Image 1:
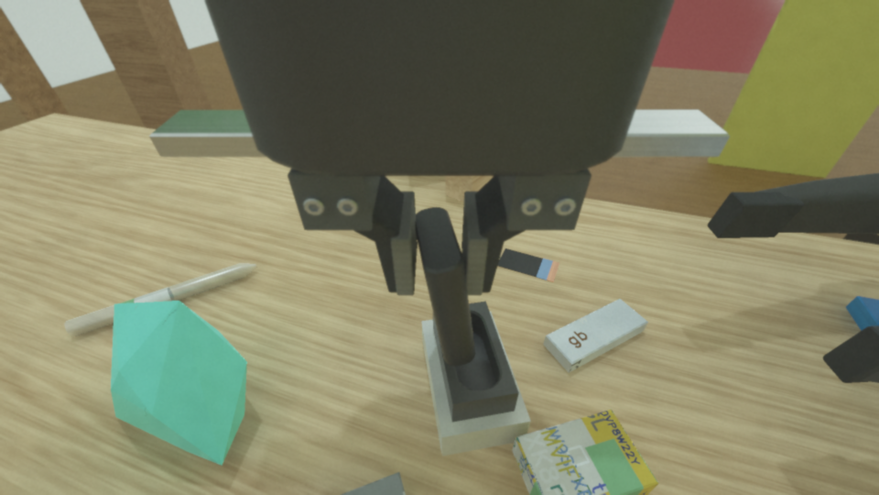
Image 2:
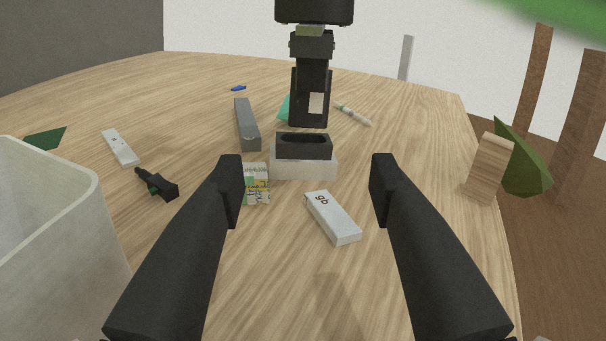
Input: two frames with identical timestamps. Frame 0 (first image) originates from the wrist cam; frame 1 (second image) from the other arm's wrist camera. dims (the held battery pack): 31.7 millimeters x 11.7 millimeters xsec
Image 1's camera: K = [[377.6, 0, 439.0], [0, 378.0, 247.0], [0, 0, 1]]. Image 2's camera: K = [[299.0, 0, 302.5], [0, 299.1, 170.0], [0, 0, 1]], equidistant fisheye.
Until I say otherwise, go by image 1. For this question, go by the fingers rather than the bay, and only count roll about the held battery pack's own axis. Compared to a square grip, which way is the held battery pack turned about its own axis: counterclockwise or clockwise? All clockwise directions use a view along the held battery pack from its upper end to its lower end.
counterclockwise
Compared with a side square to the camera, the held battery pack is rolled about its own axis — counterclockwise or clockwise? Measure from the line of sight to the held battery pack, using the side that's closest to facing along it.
counterclockwise
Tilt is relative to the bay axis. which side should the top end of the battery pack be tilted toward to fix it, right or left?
right
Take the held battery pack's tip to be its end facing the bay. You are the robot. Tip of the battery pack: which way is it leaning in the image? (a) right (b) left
a
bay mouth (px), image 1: (471, 346)
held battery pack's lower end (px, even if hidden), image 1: (453, 330)
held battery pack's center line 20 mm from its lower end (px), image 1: (447, 295)
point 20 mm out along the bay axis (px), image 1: (473, 312)
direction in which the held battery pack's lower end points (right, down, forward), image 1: [0.14, 0.75, 0.64]
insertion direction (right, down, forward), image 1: [0.01, 0.77, 0.64]
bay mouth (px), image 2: (303, 138)
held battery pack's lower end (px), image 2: (307, 126)
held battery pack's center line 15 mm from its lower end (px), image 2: (308, 108)
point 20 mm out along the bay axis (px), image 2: (305, 114)
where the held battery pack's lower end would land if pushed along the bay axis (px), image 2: (306, 135)
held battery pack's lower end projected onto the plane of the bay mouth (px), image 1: (453, 342)
